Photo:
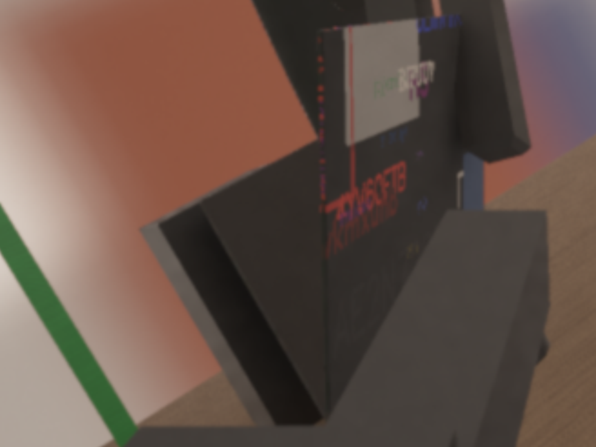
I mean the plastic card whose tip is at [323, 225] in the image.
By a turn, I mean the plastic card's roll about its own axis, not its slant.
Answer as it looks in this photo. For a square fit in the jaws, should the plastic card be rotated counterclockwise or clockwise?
Counterclockwise

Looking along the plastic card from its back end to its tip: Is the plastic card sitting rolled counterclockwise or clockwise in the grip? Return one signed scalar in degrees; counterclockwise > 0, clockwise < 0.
17

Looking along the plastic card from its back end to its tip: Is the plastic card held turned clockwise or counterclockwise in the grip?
Counterclockwise

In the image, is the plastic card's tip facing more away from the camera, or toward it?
Toward

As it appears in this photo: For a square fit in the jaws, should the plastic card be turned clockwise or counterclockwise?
Counterclockwise
